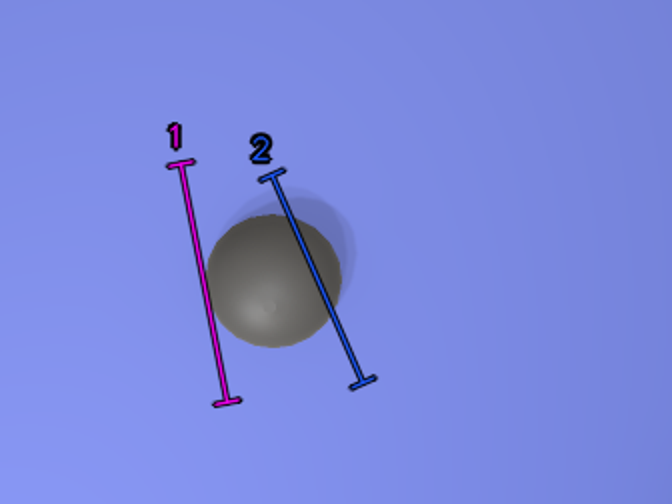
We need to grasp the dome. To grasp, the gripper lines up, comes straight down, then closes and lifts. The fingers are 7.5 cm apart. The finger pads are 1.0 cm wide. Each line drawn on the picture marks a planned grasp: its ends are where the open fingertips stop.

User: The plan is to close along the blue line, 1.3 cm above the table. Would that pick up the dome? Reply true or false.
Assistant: false
